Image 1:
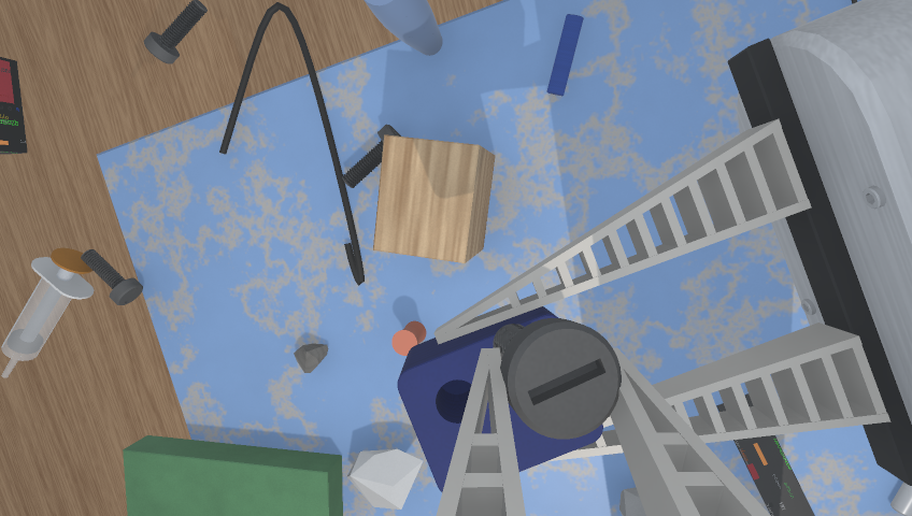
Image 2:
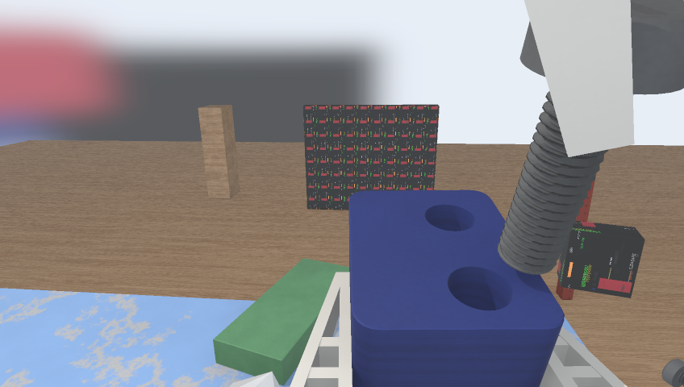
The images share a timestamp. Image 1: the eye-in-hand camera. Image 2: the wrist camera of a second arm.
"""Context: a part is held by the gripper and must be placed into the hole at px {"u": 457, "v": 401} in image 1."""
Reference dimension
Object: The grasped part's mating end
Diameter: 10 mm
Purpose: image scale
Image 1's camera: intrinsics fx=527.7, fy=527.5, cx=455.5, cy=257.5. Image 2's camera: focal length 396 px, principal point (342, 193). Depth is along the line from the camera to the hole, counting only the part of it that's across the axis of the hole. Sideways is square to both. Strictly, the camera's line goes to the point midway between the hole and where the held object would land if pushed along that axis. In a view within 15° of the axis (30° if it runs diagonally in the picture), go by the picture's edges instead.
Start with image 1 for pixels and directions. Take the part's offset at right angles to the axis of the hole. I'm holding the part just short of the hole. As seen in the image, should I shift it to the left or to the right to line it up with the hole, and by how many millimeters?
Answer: To the left, 13.0 mm
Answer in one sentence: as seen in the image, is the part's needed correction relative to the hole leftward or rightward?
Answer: Its needed correction is leftward.
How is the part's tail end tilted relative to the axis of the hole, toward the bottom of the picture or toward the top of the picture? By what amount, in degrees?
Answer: 3.2 deg up
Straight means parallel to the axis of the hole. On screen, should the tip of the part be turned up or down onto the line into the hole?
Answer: up
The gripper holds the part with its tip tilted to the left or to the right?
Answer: The tip is tilted to the left.
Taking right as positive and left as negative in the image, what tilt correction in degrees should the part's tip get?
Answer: 5.5°
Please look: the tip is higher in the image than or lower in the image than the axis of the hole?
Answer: Higher
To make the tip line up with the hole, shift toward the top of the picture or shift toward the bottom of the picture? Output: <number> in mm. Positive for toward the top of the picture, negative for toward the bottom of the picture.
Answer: -14.9
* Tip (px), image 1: (512, 343)
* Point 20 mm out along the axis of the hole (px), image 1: (458, 431)
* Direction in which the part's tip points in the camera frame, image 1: [-0.10, 0.01, 0.99]
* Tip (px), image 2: (525, 255)
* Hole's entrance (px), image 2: (449, 217)
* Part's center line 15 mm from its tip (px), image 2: (552, 186)
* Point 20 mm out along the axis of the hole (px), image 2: (462, 131)
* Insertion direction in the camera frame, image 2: [0.01, 0.87, 0.49]
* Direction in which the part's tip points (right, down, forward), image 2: [-0.01, 0.81, 0.59]
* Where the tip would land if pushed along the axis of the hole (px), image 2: (521, 269)
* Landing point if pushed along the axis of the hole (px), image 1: (511, 341)
